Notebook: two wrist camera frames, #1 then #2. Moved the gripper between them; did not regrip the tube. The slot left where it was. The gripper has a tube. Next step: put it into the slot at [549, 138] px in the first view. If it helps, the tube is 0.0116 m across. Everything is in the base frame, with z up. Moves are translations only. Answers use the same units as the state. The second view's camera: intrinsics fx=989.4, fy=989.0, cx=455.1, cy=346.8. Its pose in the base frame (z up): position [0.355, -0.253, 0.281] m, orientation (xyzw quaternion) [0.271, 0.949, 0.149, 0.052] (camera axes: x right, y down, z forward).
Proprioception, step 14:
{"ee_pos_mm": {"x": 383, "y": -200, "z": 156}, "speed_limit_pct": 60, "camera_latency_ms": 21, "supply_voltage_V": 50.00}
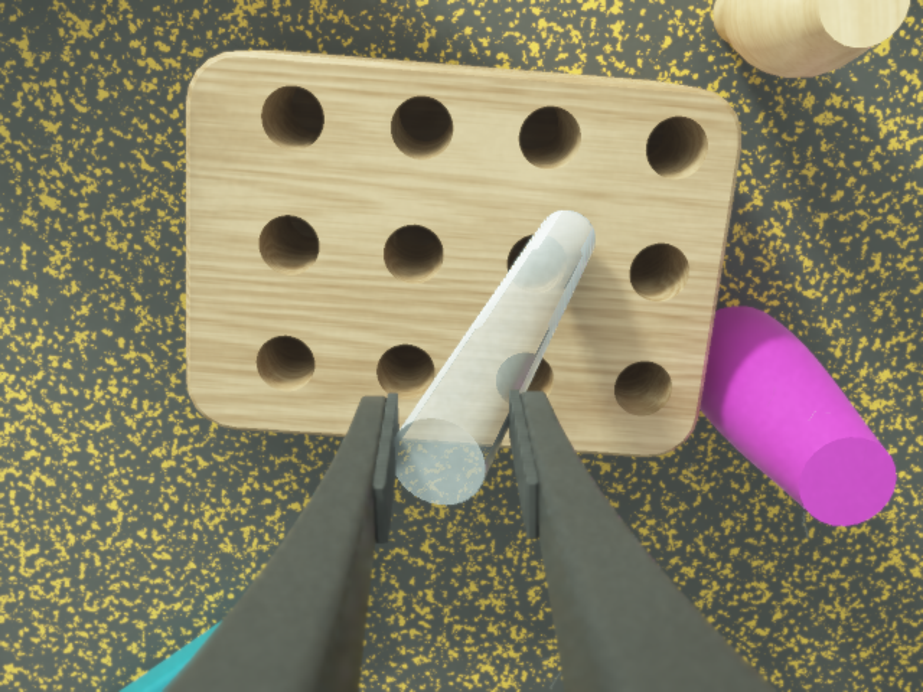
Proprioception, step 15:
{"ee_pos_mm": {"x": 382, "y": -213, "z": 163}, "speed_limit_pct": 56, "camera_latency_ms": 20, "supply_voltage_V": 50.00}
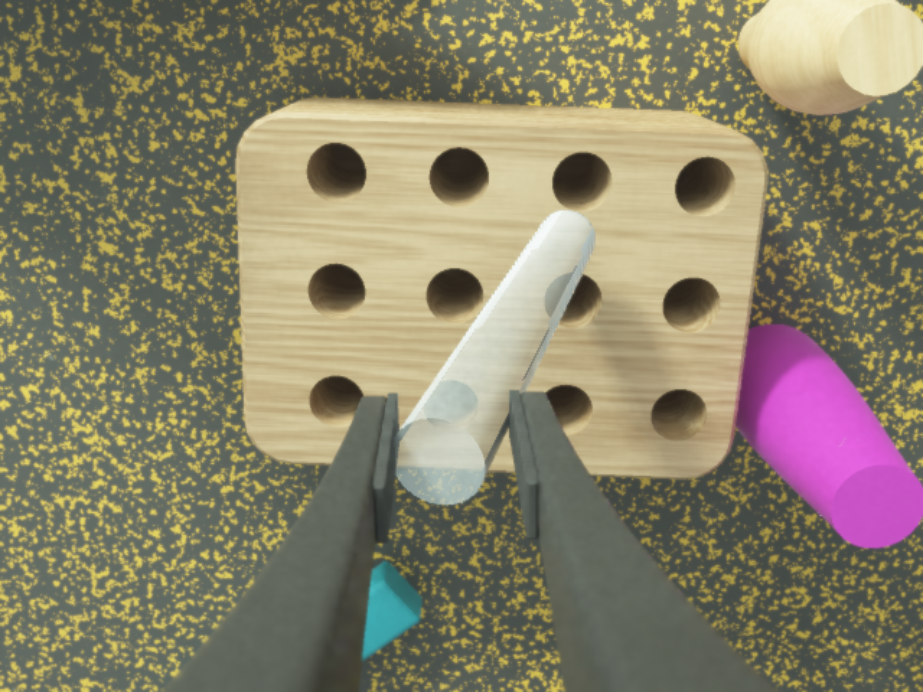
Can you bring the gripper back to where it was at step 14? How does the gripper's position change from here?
{"x": 1, "y": 13, "z": -7}
